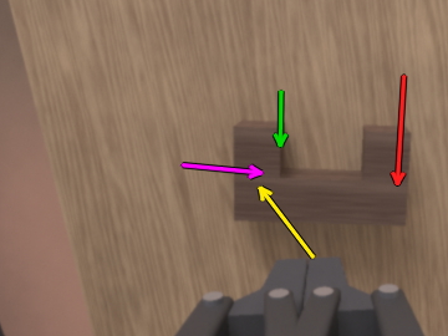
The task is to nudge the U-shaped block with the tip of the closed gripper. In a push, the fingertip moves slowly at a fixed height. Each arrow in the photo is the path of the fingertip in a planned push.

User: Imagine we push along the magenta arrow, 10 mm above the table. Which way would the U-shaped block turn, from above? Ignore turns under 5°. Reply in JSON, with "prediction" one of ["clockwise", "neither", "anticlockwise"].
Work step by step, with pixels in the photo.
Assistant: The push goes from [183, 165] to [260, 172].
In the photo, it goes mostly right.
The center of mass is at [322, 179].
The push's line passes through the center of mass.
Pushing right, through the center of mass, slides it with almost no turn.
Answer: {"prediction": "neither"}
